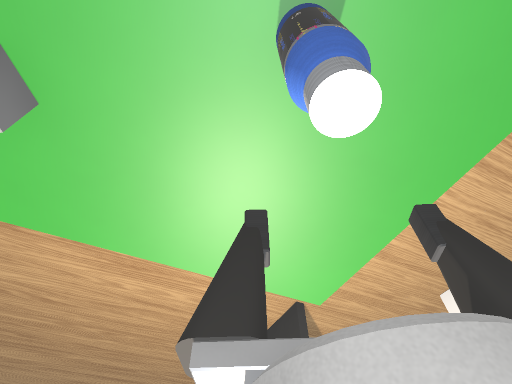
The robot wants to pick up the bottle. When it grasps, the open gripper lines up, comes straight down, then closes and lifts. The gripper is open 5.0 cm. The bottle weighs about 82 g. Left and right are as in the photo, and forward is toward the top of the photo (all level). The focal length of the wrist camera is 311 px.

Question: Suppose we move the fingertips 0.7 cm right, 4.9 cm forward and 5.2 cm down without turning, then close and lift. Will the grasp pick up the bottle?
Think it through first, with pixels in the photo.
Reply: Open fingertips: (282, 30) and (414, 25)
Their height above the table: 9.4 cm
Way in: clear.
Between the pads: nothing. They close 0.7 cm to the side of it.
Answer: No

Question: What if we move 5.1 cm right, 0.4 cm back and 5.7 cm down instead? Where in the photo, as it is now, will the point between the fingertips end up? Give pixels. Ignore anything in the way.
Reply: (413, 140)

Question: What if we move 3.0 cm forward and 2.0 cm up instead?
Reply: (378, 180)

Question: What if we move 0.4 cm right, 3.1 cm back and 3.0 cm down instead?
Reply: (323, 219)

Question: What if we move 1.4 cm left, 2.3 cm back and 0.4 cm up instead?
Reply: (295, 267)

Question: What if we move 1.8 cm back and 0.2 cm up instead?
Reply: (332, 252)

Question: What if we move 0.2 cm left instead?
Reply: (331, 215)

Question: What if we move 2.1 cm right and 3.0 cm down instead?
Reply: (371, 165)
